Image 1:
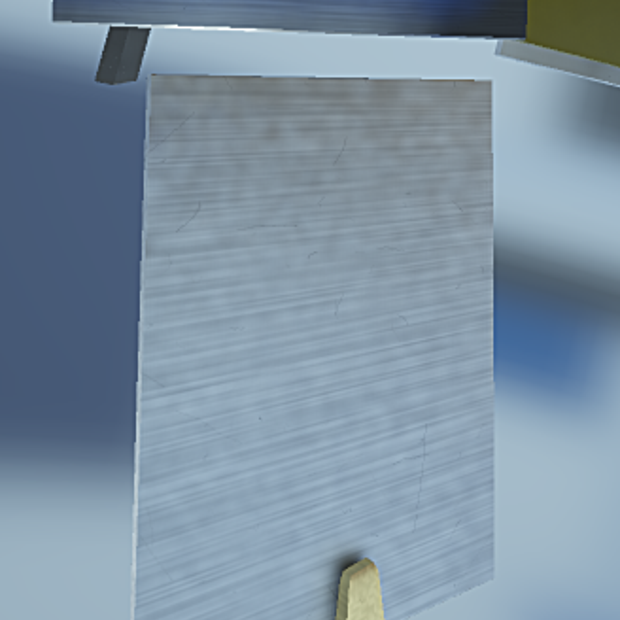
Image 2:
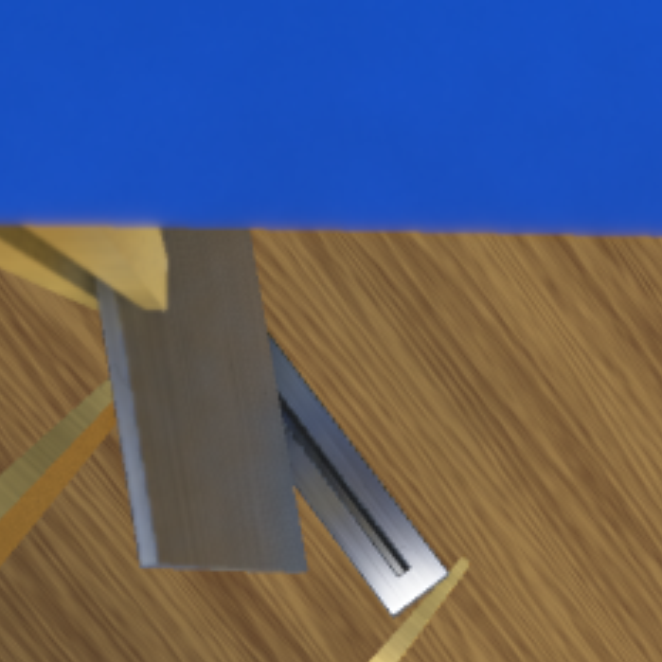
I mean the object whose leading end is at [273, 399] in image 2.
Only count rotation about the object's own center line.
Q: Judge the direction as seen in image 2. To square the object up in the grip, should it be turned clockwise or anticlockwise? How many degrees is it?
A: 10.8° clockwise

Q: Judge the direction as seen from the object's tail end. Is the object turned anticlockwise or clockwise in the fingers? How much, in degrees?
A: 10.8° anticlockwise
